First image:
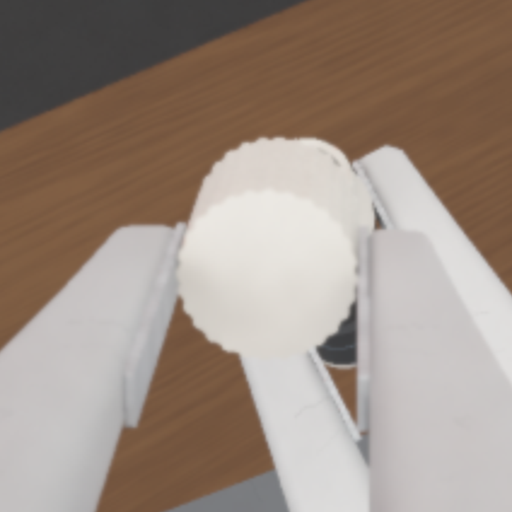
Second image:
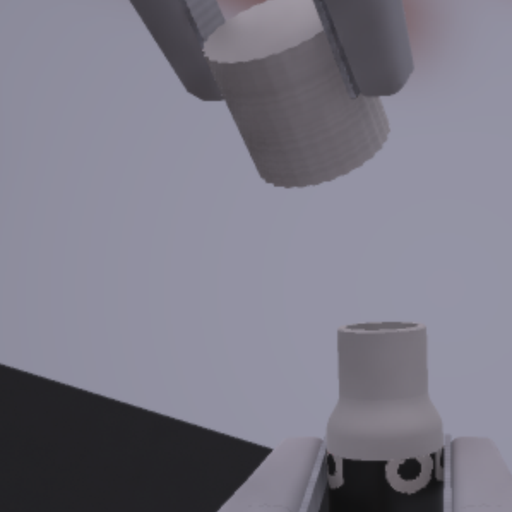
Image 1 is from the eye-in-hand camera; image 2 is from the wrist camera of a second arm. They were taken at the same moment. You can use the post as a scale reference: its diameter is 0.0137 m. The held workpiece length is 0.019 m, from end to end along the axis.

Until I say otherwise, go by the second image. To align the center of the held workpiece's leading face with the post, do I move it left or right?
Right
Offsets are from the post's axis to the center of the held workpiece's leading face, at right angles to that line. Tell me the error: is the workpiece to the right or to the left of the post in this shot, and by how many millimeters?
To the left, 7.7 millimeters
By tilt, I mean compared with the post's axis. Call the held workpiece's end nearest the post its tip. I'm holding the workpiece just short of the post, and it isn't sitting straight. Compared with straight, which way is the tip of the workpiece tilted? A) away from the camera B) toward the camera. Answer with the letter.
A
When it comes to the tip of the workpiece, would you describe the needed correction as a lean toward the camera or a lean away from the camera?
Toward
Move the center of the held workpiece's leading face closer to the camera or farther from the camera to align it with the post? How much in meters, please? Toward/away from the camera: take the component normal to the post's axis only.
Farther, 0.0099 m
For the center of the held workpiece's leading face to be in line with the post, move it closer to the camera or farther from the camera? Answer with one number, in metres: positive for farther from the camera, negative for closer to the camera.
0.0099
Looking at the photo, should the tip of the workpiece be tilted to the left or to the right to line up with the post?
To the left.
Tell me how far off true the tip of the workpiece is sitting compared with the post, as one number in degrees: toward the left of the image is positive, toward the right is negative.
-17°
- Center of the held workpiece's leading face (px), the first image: (277, 214)
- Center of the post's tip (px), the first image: (305, 183)
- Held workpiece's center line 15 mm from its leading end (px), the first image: (269, 262)
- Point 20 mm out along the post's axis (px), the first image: (292, 135)
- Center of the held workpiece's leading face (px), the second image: (323, 147)
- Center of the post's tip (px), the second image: (381, 326)
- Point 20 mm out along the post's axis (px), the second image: (378, 194)
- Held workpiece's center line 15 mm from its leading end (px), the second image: (284, 51)
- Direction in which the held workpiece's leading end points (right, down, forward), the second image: [0.27, 0.75, 0.60]
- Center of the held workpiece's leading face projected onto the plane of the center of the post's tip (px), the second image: (329, 335)
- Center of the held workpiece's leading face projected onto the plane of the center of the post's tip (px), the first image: (297, 270)
